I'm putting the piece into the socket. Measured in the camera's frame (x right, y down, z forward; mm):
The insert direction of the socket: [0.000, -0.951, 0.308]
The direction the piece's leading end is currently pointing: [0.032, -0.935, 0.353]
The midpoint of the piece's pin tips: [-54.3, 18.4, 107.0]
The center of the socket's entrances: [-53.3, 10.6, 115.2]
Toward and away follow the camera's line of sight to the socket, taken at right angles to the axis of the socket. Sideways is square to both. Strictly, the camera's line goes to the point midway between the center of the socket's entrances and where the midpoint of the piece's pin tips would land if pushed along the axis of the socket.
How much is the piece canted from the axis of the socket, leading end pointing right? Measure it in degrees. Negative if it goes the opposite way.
3
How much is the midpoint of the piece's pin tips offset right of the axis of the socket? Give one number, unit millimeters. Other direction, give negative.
-3.2
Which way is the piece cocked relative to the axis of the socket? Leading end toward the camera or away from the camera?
away
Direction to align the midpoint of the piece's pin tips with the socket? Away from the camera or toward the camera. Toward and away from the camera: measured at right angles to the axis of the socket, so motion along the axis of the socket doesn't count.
away
